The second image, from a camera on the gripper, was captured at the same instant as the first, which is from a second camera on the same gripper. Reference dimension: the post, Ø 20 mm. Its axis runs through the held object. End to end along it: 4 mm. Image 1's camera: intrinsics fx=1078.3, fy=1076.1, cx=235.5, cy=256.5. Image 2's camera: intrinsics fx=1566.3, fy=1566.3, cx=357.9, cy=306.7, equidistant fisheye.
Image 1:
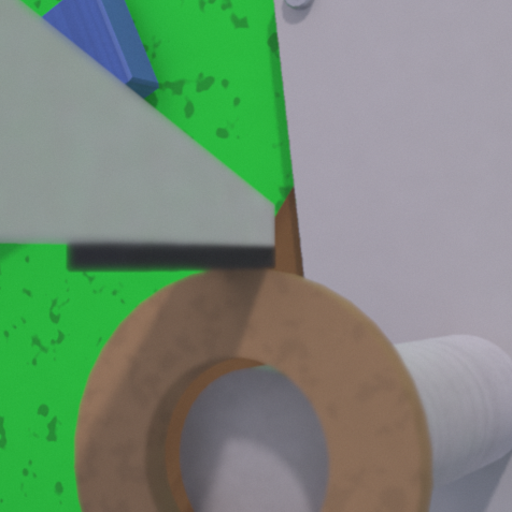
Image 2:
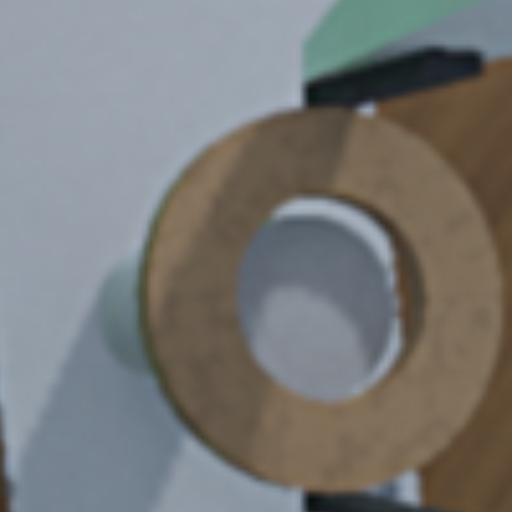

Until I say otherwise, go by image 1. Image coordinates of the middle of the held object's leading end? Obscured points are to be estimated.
[251, 457]
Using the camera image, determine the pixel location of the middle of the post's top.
[257, 463]
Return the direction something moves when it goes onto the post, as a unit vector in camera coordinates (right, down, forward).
[0.54, 0.00, 0.84]
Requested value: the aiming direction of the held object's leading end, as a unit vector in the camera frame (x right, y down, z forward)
[0.47, 0.08, 0.88]
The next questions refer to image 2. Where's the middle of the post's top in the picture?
[305, 311]
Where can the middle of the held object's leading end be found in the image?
[318, 300]
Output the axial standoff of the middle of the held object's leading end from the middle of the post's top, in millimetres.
2 mm
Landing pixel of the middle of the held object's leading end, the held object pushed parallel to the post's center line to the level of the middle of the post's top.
[310, 300]
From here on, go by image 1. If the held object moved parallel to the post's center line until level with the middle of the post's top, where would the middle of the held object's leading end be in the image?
[262, 454]
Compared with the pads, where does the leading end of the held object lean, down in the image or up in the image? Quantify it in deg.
Down, 4°
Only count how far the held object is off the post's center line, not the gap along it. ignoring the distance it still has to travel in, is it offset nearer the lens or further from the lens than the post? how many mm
nearer the lens, 1 mm
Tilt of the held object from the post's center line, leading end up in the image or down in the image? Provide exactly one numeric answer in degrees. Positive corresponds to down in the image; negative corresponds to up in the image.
3
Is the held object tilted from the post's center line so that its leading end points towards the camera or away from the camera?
Away
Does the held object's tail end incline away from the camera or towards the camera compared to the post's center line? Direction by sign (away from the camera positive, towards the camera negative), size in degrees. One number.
-6
